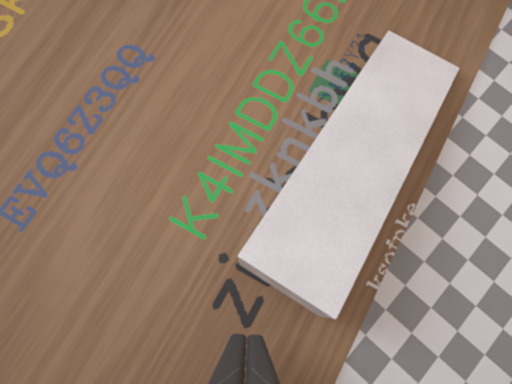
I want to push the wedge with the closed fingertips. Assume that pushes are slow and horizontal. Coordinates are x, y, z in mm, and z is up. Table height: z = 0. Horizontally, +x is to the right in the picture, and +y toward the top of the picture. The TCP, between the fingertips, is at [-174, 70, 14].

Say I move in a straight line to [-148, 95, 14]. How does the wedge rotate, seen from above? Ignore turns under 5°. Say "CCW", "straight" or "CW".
CCW
